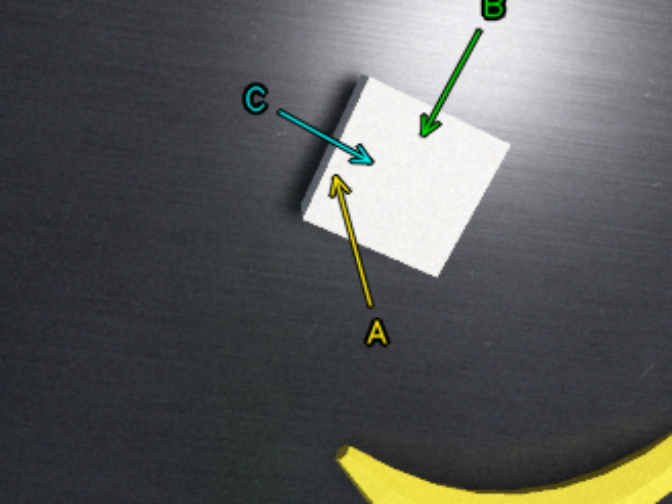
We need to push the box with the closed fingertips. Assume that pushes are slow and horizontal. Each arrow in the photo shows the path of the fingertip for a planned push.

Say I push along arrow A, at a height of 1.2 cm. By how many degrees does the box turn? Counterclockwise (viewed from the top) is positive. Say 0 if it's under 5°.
-33
